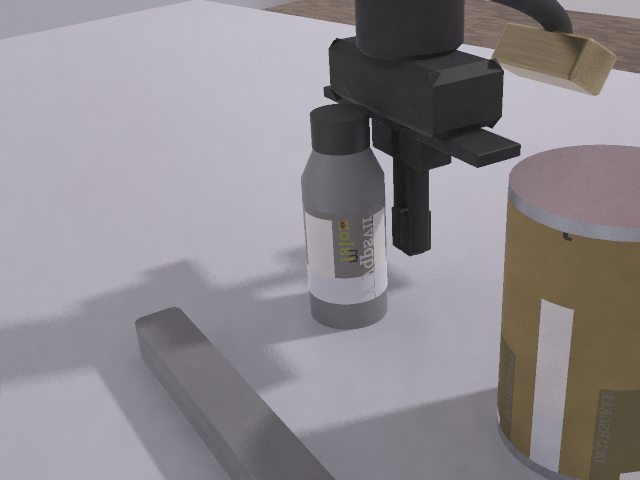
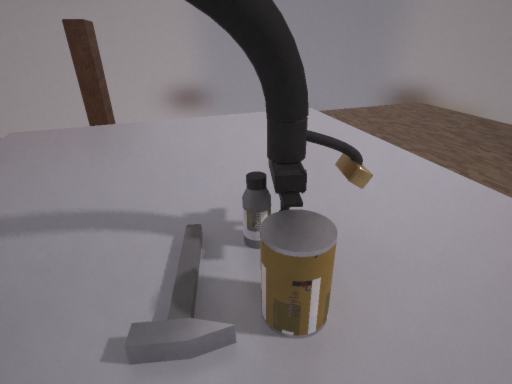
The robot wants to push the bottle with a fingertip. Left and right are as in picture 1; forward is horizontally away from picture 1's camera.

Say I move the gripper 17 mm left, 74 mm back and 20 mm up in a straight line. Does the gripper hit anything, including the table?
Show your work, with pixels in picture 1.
Path of the gripper's tip: (411, 247) to (389, 286)
Height above the table: 24 mm to 44 mm
After 12 mm, the body of the gripper hits the bottle at (363, 106).
Answer: Yes.
